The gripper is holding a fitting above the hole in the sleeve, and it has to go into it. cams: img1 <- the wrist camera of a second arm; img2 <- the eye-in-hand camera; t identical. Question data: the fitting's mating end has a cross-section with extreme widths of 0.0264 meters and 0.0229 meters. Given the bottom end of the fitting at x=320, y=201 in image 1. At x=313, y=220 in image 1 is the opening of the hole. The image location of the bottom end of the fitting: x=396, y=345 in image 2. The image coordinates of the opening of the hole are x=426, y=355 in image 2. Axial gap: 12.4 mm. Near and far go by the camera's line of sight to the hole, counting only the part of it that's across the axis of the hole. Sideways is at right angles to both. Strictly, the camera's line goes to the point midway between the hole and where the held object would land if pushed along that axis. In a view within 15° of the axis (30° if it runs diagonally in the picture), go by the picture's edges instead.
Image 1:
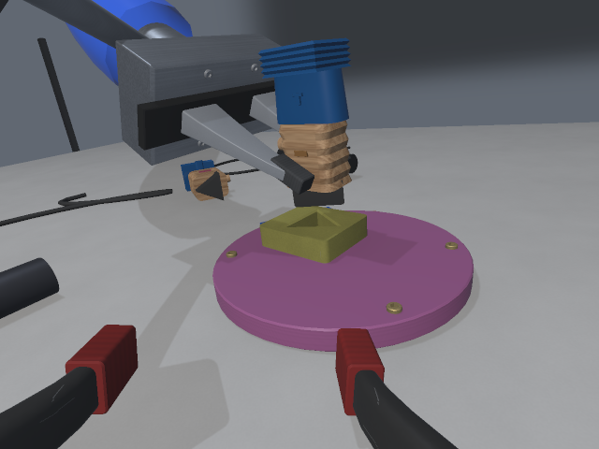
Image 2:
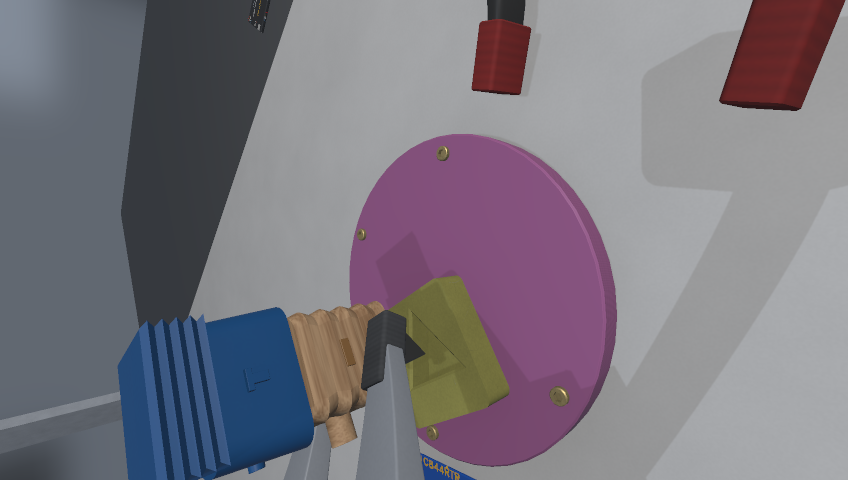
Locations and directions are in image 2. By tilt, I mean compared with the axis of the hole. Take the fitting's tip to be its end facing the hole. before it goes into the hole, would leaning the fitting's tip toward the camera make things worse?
no

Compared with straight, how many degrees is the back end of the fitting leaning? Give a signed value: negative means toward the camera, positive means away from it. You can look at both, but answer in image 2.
-3.3°

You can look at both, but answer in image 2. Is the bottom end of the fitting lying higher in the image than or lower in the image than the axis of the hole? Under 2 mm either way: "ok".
Higher
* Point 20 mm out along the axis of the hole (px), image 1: x=310, y=186
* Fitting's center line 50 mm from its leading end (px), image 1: x=310, y=105
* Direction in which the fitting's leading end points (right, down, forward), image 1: [0.13, 0.91, 0.40]
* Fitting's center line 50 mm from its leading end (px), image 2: x=260, y=382
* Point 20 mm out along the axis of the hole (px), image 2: x=385, y=369
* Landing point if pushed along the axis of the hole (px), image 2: x=420, y=338
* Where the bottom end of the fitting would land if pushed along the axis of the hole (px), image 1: x=322, y=222

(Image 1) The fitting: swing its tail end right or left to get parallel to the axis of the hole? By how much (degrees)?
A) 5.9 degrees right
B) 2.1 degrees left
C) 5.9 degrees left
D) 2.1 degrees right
D

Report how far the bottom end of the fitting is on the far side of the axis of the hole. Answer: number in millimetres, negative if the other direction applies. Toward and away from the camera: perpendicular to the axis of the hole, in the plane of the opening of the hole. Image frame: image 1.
-4.4

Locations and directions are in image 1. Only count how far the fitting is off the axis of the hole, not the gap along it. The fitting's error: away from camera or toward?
Toward the camera.
